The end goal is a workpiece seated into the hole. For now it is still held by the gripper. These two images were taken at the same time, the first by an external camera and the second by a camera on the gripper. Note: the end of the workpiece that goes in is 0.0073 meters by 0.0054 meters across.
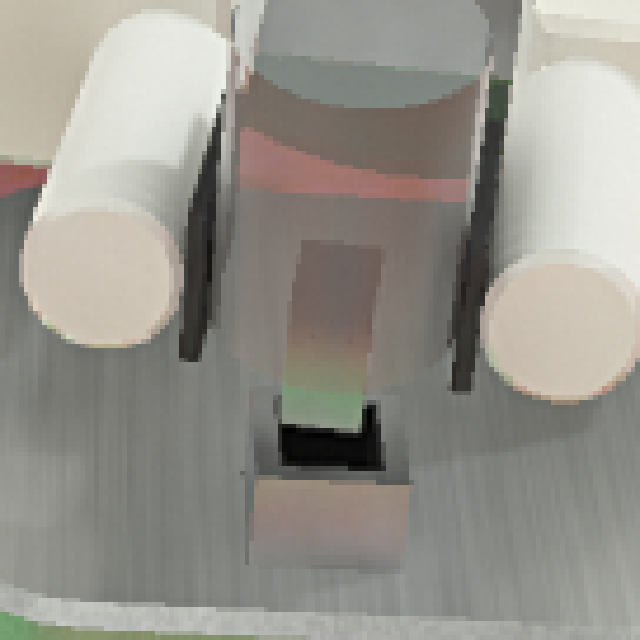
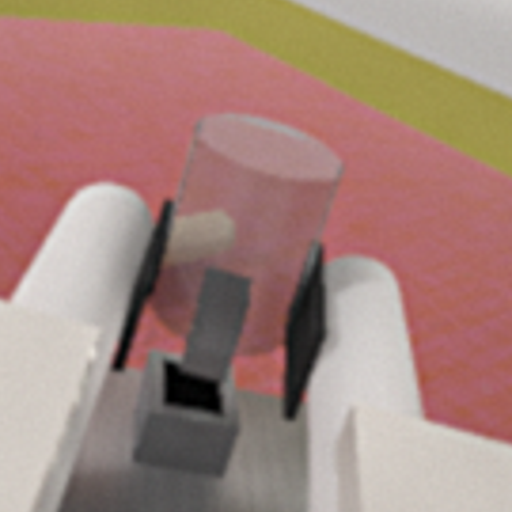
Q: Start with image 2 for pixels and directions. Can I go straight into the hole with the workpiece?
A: No. Tilt the workpiece's back end 2° towards the camera, pivoting on its tip. Twist it 8° counterclockwise, as seen from its back end. Move the workpiece 0.001 m towards the camera. Then slide it straight in.
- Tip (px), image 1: (324, 399)
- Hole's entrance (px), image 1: (329, 434)
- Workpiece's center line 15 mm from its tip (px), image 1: (345, 201)
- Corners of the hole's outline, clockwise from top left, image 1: (280, 400), (373, 405), (380, 468), (284, 463)
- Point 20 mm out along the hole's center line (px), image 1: (356, 165)
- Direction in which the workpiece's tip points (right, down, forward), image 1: [-0.08, 0.76, 0.64]
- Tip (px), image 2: (205, 360)
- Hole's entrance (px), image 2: (193, 386)
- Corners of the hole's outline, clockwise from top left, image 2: (165, 360), (217, 370), (222, 414), (166, 403)
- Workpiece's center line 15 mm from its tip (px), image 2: (239, 244)
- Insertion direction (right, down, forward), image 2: [-0.27, 0.91, 0.32]
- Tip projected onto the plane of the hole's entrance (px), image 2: (198, 383)
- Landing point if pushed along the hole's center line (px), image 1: (320, 440)
